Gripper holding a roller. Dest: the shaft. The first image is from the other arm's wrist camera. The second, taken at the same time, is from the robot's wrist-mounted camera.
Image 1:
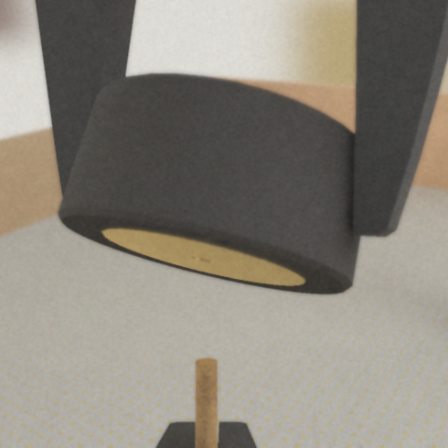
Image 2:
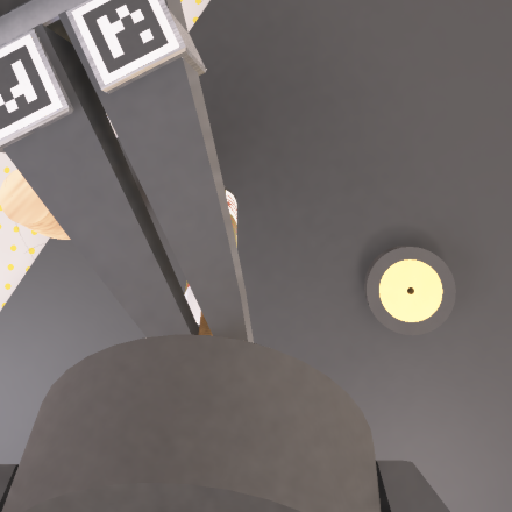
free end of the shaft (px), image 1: x=206, y=361
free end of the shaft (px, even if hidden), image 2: x=203, y=383
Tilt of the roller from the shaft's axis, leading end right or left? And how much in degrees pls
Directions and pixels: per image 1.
14 degrees left
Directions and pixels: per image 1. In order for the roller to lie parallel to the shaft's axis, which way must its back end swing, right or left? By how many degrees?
14 degrees left
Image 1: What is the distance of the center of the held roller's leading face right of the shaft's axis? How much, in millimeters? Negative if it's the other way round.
0
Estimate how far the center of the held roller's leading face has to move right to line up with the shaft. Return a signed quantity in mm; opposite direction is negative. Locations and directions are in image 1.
0
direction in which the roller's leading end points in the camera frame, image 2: [0.06, -0.55, 0.83]
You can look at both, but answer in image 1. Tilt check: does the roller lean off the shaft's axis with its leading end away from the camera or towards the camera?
towards
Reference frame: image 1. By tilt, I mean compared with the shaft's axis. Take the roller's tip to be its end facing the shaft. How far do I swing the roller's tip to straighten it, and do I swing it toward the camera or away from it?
16°, away from the camera
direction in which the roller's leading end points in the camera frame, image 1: [-0.22, 0.93, -0.28]
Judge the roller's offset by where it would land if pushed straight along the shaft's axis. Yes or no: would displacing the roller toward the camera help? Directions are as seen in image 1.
Yes
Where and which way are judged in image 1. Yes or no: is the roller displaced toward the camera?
No
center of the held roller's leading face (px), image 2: x=205, y=447
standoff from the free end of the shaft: 16 mm
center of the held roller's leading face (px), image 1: x=203, y=260
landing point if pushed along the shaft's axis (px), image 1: x=203, y=359
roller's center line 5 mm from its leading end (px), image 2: x=201, y=480
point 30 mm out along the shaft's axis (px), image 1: x=206, y=168
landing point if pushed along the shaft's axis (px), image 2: x=209, y=387
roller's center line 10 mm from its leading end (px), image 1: x=218, y=200
